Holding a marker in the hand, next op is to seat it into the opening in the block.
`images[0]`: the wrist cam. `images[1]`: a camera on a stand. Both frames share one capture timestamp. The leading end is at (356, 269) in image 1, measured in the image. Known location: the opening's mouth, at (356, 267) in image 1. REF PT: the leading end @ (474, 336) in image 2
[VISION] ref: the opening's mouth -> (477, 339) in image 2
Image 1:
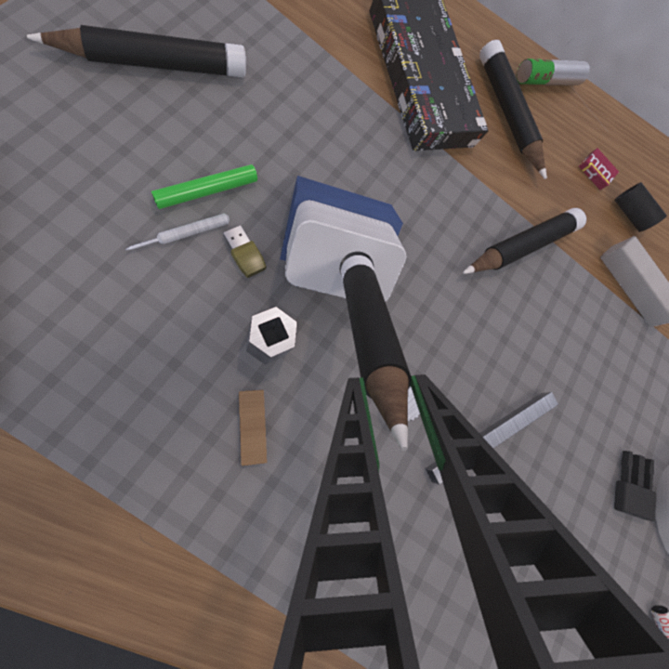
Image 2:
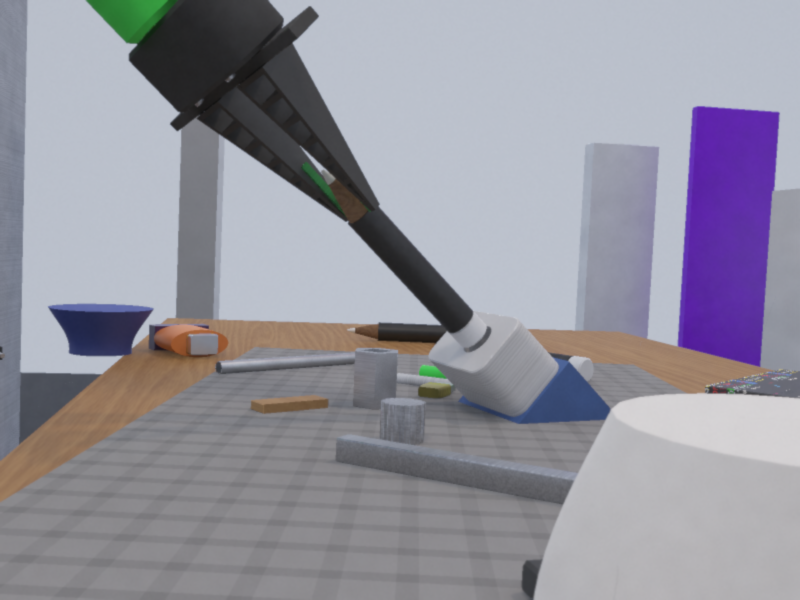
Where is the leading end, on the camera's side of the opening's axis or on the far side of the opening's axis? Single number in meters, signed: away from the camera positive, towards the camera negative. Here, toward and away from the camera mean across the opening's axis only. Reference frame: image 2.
0.0000

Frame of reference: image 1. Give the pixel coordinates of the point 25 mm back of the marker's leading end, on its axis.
(362, 291)

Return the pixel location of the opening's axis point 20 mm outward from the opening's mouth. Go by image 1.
(361, 284)

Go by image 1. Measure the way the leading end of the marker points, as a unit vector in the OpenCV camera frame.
[-0.07, -0.57, 0.82]

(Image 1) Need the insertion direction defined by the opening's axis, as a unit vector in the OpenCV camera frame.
[-0.07, -0.57, 0.82]

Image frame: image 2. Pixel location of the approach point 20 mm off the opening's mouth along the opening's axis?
(454, 314)

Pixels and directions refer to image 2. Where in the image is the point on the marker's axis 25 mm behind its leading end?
(445, 305)

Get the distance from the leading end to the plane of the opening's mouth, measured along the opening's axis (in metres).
0.0023

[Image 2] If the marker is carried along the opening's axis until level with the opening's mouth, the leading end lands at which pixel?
(477, 339)

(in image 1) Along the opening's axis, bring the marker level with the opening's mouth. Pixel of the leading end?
(356, 268)
